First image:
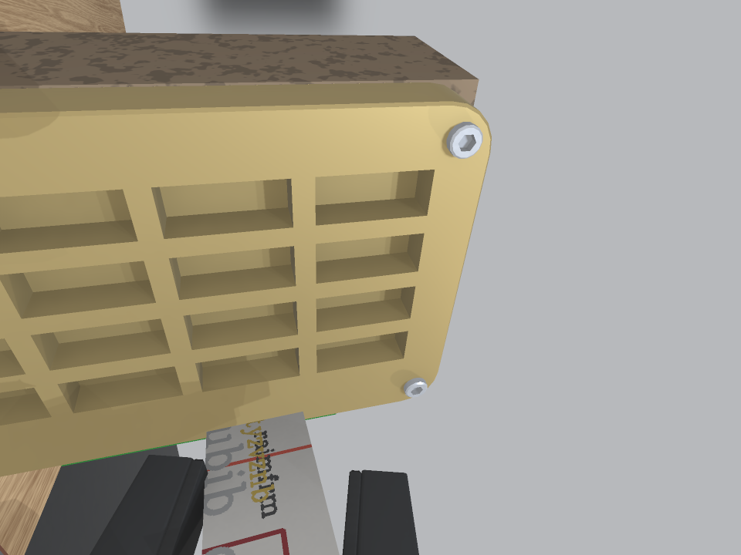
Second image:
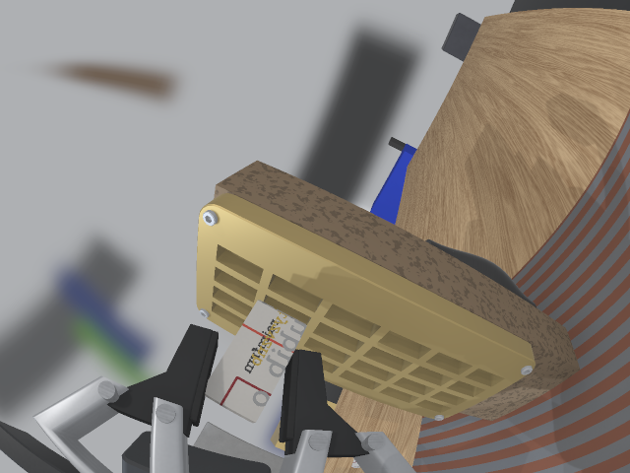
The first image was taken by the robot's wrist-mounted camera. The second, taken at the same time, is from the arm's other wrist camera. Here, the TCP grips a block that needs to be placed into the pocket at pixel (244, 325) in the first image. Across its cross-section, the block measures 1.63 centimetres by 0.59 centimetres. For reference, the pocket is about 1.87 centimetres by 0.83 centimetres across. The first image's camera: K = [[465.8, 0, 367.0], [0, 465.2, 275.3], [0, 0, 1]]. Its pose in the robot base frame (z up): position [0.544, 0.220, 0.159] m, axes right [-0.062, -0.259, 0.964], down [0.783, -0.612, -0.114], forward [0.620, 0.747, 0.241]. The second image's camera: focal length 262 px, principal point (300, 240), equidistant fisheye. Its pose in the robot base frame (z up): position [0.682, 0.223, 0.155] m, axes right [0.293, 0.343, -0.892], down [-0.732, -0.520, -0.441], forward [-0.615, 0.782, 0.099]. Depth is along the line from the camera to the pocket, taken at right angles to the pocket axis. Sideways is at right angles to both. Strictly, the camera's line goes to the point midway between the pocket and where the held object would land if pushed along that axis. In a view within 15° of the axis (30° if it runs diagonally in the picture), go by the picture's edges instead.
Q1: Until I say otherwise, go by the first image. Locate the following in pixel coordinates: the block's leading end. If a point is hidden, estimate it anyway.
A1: (257, 432)

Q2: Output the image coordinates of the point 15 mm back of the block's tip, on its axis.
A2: (265, 500)

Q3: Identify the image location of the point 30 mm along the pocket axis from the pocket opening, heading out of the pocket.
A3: (258, 489)

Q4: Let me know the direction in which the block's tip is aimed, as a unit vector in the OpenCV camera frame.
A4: [-0.28, -0.37, 0.89]

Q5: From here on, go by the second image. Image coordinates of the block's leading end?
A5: (281, 314)

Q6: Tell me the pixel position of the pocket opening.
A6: (285, 312)

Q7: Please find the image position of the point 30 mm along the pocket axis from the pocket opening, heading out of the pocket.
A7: (248, 378)

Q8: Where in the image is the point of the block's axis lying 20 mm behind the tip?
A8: (249, 372)

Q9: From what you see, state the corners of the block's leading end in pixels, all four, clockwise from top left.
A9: (260, 300), (305, 323), (302, 328), (259, 305)

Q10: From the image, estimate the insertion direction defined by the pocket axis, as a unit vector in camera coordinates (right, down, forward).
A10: [0.34, -0.52, 0.78]

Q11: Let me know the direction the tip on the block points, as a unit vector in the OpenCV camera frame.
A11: [0.43, -0.70, 0.58]

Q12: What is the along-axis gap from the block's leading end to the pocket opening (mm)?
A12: 12

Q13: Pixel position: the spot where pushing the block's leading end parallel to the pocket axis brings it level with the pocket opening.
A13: (296, 288)

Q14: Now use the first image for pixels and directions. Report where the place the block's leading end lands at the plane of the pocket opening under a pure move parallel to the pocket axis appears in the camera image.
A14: (252, 379)

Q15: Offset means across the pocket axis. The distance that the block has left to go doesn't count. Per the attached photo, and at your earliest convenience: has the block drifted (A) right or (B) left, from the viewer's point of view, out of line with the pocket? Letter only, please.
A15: A

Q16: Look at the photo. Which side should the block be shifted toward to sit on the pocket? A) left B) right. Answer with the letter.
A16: A

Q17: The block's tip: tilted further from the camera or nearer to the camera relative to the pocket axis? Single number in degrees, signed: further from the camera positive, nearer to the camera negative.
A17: +16

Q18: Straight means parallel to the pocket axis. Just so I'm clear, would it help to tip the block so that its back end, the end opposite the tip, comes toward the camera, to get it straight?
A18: No

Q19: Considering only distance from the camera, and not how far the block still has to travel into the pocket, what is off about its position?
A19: It is too far from the camera

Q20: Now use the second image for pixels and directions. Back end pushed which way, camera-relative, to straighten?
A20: Toward the camera.

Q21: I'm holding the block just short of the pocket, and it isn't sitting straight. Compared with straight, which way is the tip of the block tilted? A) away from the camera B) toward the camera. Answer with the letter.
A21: B
